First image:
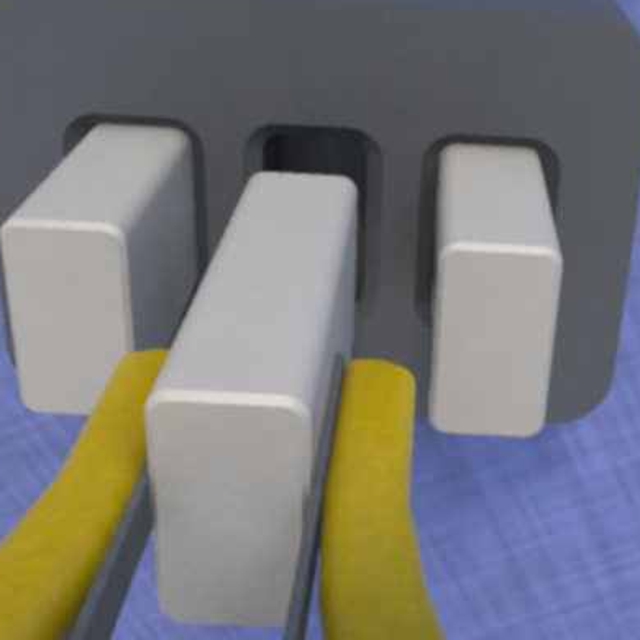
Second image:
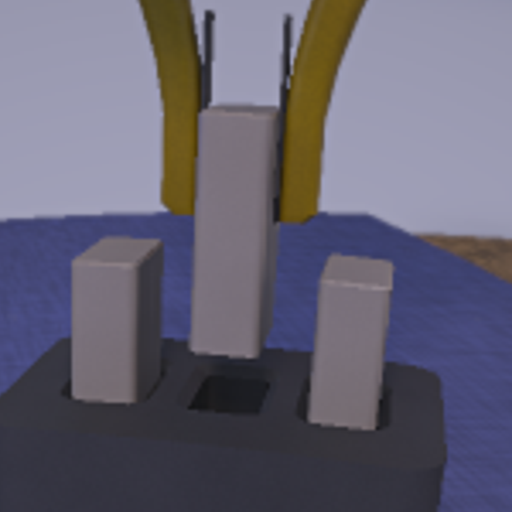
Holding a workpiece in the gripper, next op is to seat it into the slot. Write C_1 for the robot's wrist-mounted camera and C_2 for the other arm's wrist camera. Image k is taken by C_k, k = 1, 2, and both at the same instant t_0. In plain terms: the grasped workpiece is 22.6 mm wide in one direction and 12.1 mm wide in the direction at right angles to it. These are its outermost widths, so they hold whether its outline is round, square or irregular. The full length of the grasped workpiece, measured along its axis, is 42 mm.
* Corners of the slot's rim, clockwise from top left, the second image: (207, 364), (272, 371), (256, 412), (183, 404)
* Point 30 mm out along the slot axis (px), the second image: (238, 229)
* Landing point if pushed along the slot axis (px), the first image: (312, 228)
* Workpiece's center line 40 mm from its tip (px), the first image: (235, 499)

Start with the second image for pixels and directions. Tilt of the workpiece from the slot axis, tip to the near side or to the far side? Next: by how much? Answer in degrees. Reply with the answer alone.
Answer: 0°
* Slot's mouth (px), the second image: (230, 387)
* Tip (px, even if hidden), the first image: (302, 263)
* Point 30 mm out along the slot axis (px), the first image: (274, 364)
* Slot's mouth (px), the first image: (312, 229)
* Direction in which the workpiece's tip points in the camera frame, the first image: [0.00, -0.40, 0.92]

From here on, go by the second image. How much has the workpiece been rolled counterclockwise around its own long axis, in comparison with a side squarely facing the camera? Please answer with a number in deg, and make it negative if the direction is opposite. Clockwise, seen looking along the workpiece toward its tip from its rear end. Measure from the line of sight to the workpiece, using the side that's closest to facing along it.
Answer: -8
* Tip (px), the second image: (232, 340)
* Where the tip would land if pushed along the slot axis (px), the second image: (230, 387)
